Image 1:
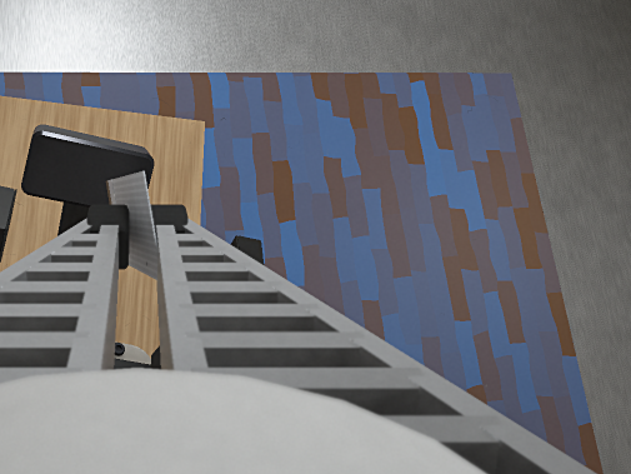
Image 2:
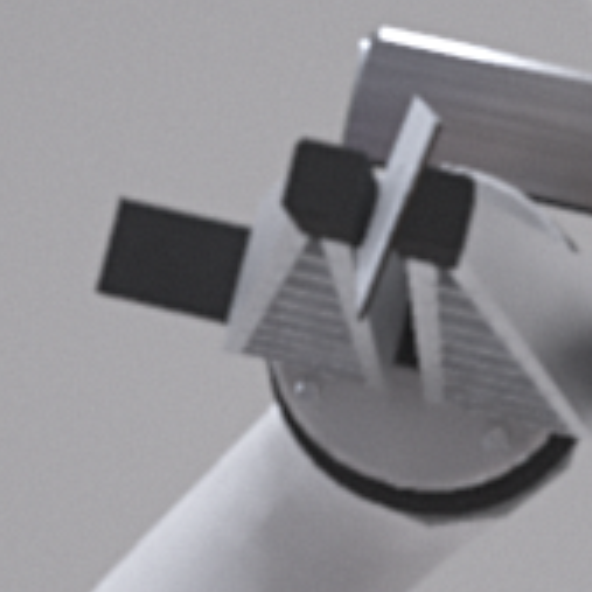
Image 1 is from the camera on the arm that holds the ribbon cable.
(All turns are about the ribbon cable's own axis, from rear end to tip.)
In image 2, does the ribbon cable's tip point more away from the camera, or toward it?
Toward
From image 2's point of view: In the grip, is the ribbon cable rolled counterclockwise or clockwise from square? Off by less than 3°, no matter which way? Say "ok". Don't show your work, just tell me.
Clockwise
